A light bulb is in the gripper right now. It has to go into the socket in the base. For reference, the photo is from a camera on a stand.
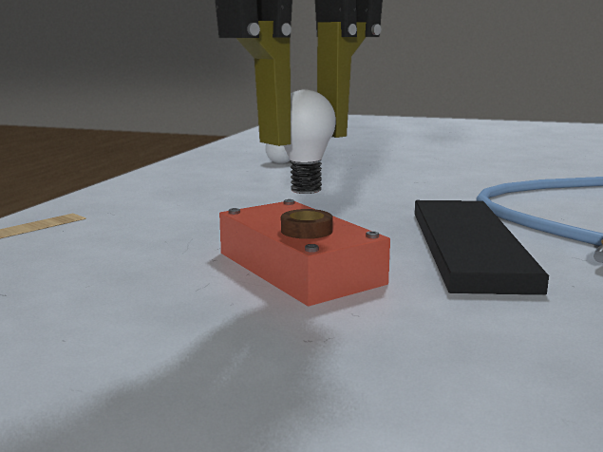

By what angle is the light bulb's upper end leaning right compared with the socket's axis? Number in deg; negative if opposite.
-1
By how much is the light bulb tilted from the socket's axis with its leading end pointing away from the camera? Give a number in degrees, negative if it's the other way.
+2
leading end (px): (306, 189)
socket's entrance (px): (306, 215)
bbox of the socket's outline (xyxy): [289, 210, 324, 220]
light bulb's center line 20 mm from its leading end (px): (305, 144)
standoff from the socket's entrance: 11.9 mm
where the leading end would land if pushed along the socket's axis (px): (306, 215)
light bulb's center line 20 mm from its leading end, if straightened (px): (306, 144)
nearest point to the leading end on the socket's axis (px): (306, 189)
